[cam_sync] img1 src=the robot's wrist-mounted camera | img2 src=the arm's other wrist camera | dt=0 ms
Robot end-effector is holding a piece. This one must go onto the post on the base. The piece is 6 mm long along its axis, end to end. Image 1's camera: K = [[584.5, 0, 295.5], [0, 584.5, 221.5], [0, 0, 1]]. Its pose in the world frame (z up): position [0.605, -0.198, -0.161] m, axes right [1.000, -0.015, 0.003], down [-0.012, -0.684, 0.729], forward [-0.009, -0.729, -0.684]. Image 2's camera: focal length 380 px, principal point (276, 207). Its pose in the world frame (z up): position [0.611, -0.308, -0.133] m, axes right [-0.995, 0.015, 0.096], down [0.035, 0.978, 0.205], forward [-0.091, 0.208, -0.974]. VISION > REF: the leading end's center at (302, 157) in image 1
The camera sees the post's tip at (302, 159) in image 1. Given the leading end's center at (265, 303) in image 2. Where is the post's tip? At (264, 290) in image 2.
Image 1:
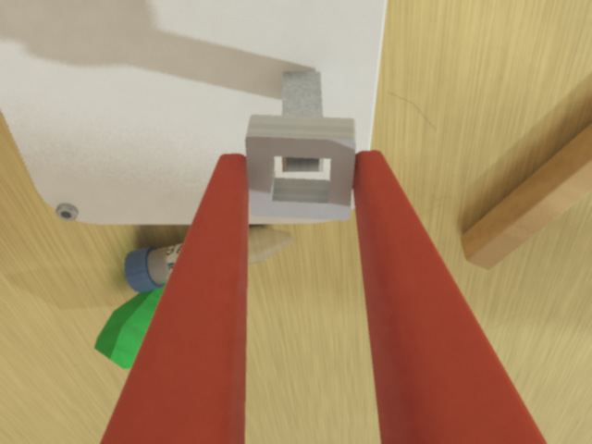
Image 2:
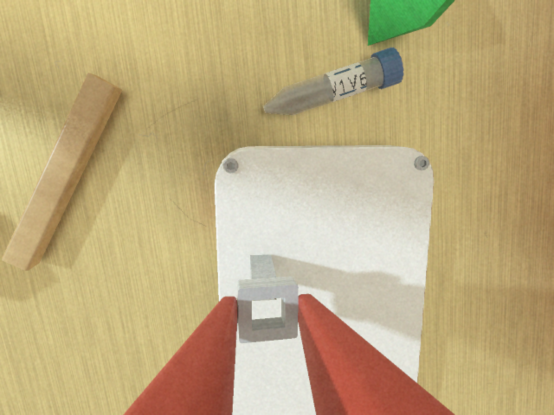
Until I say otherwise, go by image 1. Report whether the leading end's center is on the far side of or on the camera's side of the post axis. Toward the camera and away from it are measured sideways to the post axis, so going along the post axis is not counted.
camera's side

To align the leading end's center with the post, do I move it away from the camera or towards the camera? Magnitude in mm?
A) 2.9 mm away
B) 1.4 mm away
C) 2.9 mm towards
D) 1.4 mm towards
A

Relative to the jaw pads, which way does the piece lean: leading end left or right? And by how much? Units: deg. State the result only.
right, 6°
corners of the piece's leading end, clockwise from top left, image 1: (249, 112), (356, 117), (349, 196), (254, 192)
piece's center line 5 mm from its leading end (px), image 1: (300, 177)
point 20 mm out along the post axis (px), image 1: (304, 250)
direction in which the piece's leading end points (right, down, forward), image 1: [0.07, -0.70, 0.71]
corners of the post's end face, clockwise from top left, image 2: (254, 281), (274, 280), (274, 298), (255, 299)
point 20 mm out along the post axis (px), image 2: (269, 325)
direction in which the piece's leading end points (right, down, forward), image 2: [-0.17, -0.24, 0.96]
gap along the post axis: 2.8 mm
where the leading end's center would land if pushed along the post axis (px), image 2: (265, 299)
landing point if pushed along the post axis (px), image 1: (302, 145)
